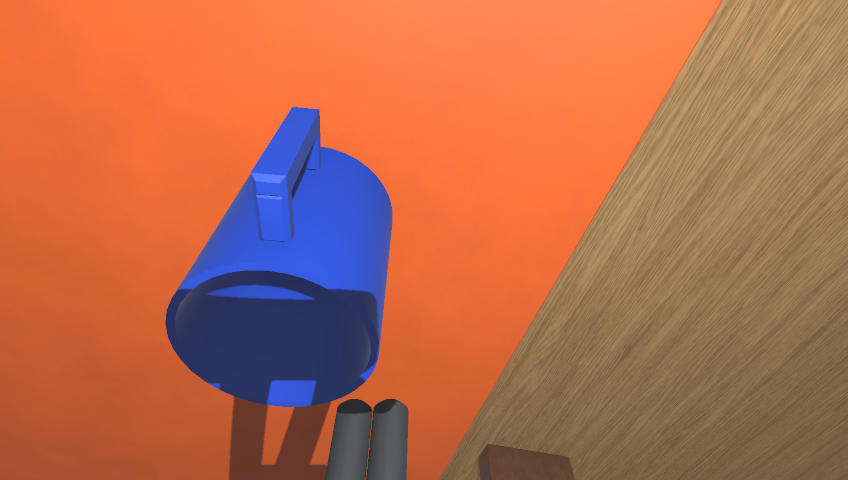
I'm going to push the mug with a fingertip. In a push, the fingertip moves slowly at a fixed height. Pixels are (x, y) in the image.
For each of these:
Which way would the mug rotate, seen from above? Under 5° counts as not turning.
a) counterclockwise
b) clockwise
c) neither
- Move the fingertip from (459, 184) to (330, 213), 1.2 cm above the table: c
